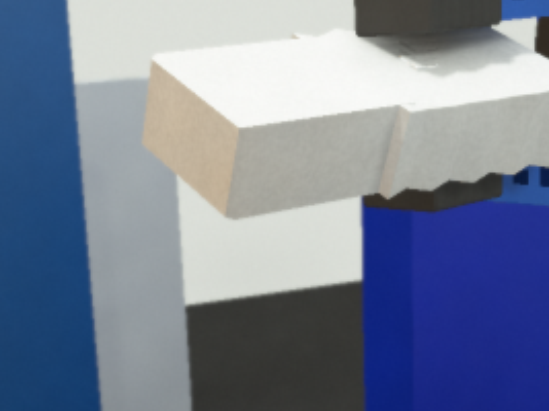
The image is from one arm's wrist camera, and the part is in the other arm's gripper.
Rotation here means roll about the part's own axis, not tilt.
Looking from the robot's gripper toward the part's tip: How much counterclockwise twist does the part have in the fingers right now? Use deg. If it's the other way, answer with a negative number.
23
